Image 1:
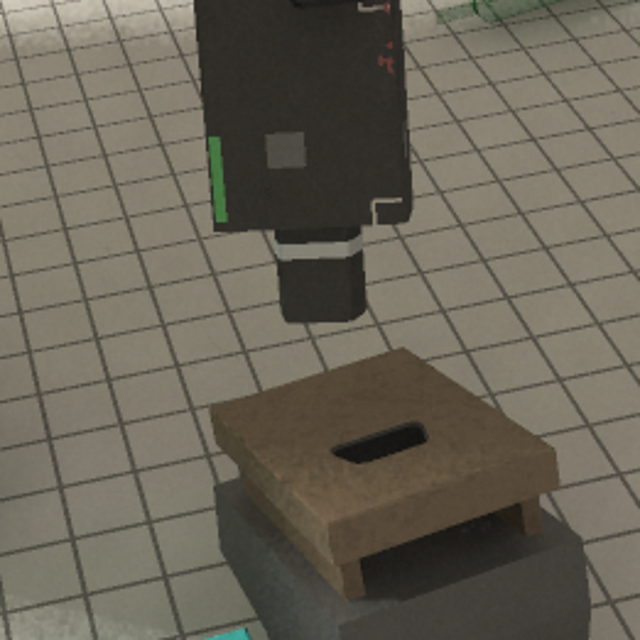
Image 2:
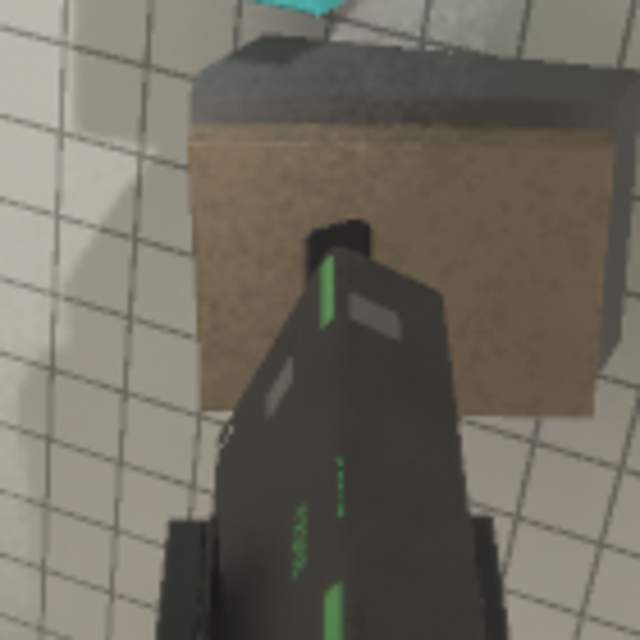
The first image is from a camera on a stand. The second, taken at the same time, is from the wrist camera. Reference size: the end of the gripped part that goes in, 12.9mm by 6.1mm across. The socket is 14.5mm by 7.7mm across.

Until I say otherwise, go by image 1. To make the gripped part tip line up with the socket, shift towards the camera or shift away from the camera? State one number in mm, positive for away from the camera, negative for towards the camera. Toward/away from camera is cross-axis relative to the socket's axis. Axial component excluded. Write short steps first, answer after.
Image 1: tip at (322, 317), socket at (383, 443)
Image 2: tip at (326, 302), socket at (338, 277)
Let g be the gap along the axis, d the offset away from image 1's camera, and s the offset to the right in image 1
s ≈ -5.7 mm
In image 1 it looks 19.6 mm out along the axis: 0.91 g + 0.42 d + 0.01 s = 19.6
In image 2 it looks -0.9 mm across the axis (right is positive): 0.98 d - 0.2 s = -0.9
Solving: g = 22.6 mm, d = -2.1 mm
=> +2.1
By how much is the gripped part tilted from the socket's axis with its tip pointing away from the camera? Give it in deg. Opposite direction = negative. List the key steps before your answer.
If it were straight, the gripped part would be seen about 70° from end-on
It's seen about 75° from end-on
Its back end leans 75 - 70 = 5° away from the camera, so its tip points towards the camera
=> -5
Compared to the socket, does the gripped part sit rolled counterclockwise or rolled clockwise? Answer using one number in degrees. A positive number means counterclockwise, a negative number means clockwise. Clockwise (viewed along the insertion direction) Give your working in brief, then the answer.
Across its tip, its midline runs from (281, 319) to (363, 316)
Matched to the socket, that would run from (283, 324) to (359, 311)
So it's rolled about 29° clockwise
=> -29
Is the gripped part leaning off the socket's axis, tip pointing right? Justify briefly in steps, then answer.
Tip at (322, 317)
30 mm back along its center line: (306, 114)
If it were straight, that would be at (286, 121)
The difference has a component of 21.3 px right
At about 7.08 px/mm, that's 21.3 / 7.08 = 3.0 mm
Its back end leans asin(3.0 / 30) = 6° that way, so its tip points left
=> No
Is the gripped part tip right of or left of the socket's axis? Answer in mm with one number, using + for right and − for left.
-5.7
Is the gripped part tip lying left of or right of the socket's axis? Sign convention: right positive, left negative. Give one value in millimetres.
-5.7
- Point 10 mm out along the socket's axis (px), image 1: (372, 383)
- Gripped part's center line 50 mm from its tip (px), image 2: (330, 586)
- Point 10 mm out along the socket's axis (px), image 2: (334, 308)
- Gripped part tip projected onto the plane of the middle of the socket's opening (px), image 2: (337, 232)
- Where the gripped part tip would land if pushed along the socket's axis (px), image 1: (347, 455)
